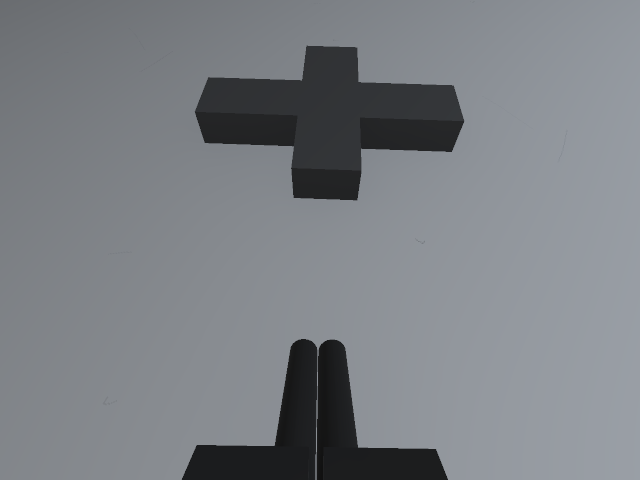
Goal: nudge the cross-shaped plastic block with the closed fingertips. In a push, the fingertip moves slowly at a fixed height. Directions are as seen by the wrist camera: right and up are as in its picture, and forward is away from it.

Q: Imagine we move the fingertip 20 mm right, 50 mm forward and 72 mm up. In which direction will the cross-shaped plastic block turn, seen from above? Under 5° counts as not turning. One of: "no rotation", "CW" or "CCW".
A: CCW
